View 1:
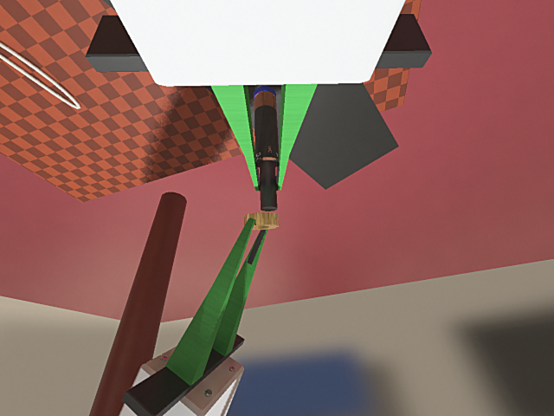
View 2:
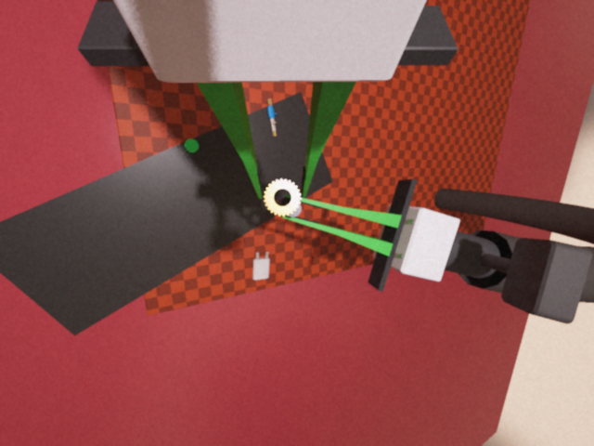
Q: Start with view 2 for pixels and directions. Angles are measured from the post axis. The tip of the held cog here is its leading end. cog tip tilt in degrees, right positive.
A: 2.8
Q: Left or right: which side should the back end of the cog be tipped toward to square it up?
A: Right
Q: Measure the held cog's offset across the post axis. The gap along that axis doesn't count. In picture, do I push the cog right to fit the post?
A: Yes
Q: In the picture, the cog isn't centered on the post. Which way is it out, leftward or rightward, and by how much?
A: Leftward, 9.0 mm
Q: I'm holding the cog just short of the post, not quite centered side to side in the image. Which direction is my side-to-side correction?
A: Rightward.
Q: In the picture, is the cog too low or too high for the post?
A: It's too high in the picture.
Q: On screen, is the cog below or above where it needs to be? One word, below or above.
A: above
